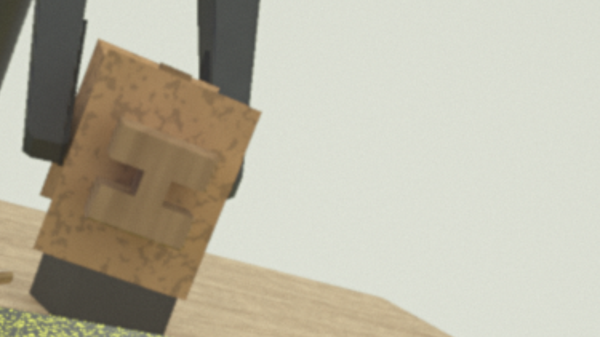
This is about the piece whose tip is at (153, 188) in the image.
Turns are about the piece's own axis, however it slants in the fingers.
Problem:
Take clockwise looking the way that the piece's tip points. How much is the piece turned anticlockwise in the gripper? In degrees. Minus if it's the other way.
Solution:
+9
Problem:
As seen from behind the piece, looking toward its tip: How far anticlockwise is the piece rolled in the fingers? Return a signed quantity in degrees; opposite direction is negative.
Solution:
+9
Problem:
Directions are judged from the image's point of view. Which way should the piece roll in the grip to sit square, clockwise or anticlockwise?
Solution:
anticlockwise
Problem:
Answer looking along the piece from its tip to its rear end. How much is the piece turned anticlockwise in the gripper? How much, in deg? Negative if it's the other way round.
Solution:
-9
